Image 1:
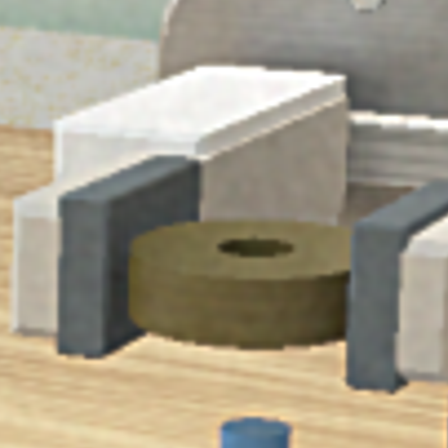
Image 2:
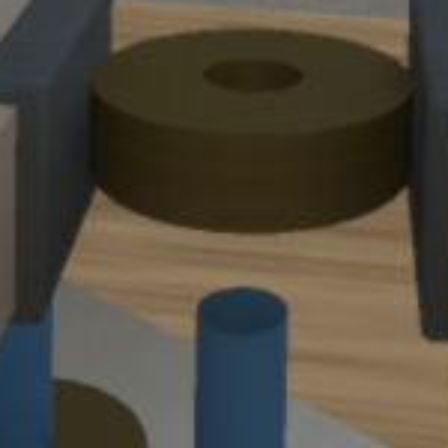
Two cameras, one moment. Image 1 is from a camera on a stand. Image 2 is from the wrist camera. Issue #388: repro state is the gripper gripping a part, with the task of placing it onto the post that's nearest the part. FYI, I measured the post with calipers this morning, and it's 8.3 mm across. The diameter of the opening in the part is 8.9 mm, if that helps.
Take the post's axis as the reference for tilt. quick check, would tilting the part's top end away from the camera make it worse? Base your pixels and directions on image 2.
yes
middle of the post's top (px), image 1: (256, 426)
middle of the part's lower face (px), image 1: (254, 316)
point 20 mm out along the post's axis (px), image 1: (261, 257)
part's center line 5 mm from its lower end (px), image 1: (255, 274)
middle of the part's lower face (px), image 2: (250, 164)
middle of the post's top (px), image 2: (242, 310)
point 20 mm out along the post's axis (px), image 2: (247, 92)
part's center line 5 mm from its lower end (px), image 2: (252, 109)
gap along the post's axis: 13.2 mm
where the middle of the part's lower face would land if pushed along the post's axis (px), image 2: (247, 307)
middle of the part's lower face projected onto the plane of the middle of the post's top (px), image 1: (250, 427)
